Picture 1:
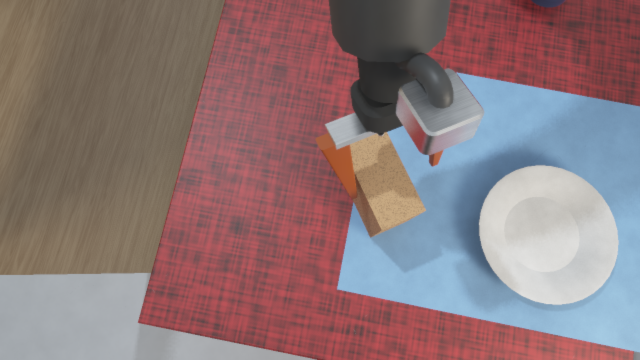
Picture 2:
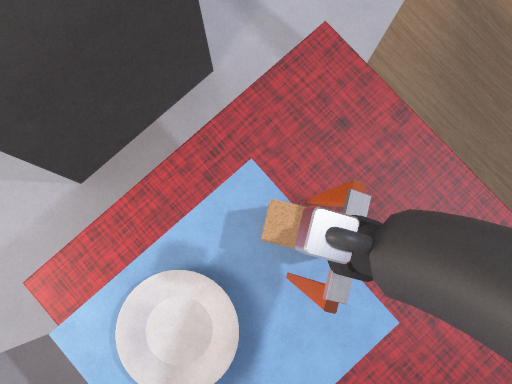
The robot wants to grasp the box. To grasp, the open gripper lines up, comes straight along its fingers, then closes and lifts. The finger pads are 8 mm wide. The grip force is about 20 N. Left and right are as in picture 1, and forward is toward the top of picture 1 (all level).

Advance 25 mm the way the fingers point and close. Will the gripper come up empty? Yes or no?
No
